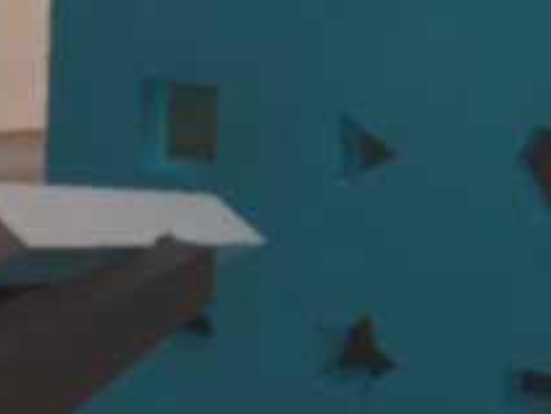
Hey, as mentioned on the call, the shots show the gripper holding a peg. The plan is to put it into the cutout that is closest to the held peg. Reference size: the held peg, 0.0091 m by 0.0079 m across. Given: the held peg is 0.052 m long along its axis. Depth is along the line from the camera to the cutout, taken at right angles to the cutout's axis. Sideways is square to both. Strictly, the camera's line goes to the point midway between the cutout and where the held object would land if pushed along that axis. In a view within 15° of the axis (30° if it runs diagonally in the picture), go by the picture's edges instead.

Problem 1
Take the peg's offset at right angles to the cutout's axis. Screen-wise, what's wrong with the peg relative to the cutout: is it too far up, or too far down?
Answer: It's too far down on the screen.

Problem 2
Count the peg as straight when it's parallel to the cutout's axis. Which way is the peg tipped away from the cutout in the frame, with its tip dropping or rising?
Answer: dropping

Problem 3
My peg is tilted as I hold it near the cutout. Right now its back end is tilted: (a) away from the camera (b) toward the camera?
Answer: b

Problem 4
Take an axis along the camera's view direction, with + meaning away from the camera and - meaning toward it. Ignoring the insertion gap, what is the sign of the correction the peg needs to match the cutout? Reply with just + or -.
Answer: +

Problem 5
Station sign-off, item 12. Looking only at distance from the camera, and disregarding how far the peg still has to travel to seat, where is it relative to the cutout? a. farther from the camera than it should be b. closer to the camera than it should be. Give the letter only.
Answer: b

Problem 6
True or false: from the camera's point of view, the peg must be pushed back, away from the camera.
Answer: True
